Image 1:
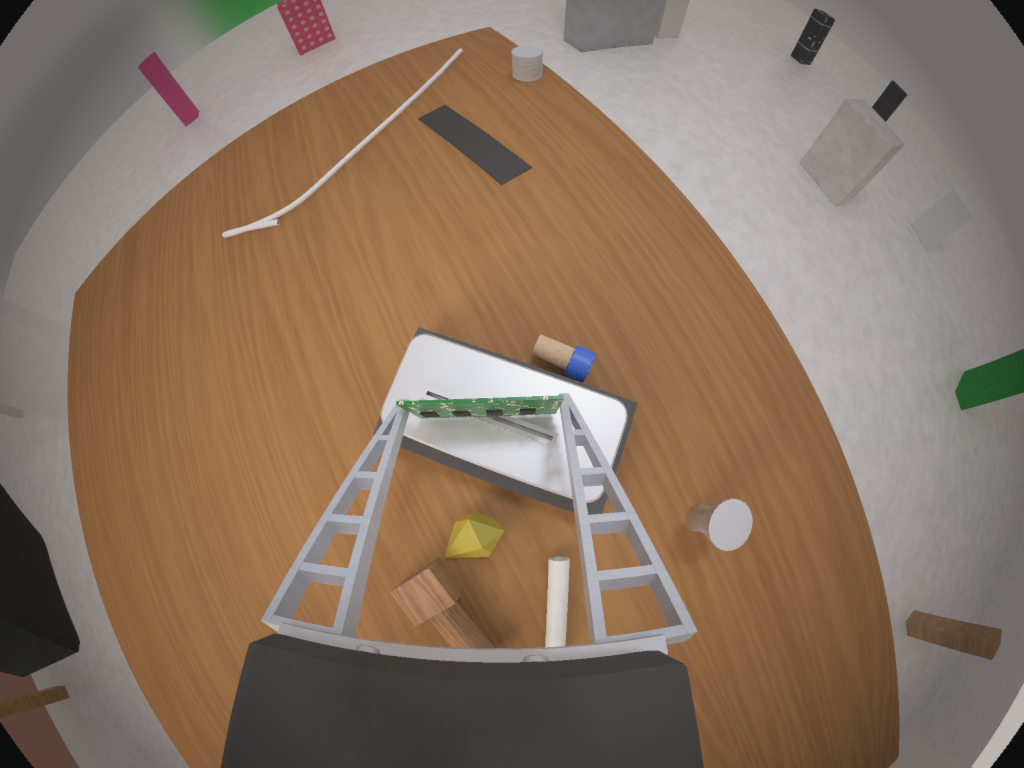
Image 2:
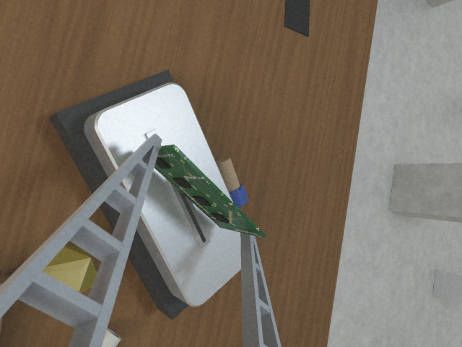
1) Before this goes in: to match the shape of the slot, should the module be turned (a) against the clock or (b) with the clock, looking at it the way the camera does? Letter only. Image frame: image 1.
b
